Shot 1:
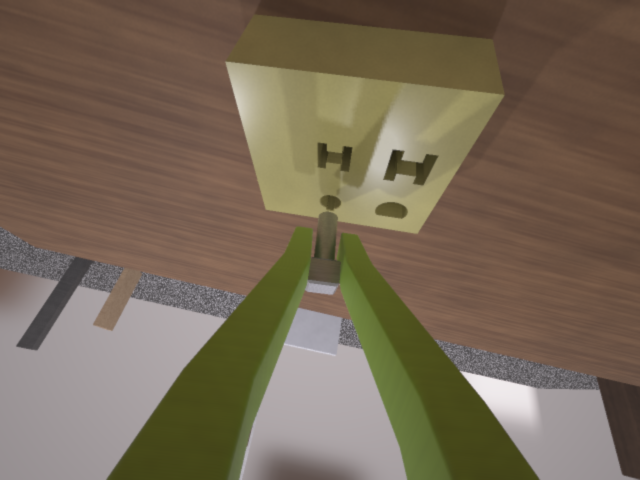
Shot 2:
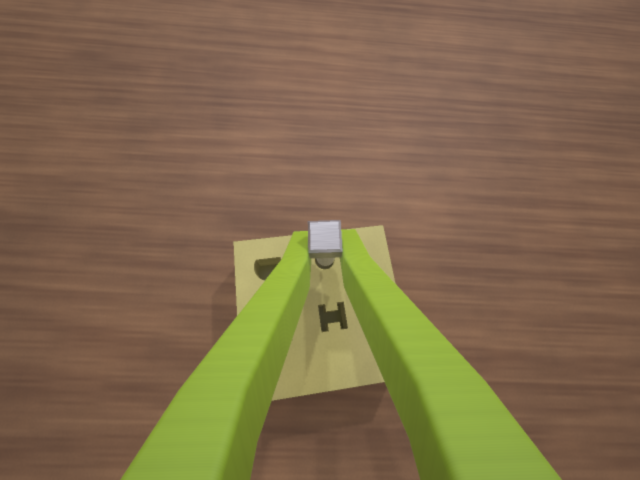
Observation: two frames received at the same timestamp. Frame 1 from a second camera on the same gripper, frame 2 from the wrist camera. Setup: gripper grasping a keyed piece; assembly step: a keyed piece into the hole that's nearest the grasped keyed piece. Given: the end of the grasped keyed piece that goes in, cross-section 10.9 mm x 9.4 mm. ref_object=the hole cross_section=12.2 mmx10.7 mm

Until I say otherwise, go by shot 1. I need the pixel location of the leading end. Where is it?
(328, 216)
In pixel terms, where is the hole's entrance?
(330, 202)
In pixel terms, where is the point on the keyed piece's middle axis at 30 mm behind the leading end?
(322, 274)
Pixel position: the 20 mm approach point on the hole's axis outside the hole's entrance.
(323, 236)
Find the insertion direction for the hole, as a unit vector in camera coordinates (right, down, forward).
[0.18, -0.86, 0.48]
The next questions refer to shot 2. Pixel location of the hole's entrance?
(324, 259)
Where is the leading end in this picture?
(325, 256)
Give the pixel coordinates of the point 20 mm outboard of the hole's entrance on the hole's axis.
(327, 250)
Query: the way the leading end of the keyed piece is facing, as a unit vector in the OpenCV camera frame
[0.03, 0.29, 0.96]
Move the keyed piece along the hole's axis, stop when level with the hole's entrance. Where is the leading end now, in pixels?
(324, 261)
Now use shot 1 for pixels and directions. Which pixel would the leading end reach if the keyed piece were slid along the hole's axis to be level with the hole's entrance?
(331, 201)
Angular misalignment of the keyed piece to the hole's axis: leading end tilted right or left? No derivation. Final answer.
Left
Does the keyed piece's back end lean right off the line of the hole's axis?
Yes
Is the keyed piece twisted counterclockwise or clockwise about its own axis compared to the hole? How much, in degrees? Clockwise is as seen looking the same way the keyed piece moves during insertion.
Clockwise, 6°
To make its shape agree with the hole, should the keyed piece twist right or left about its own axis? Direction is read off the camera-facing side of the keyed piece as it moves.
Left
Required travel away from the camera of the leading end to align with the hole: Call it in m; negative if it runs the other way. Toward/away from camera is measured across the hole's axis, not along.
0.001
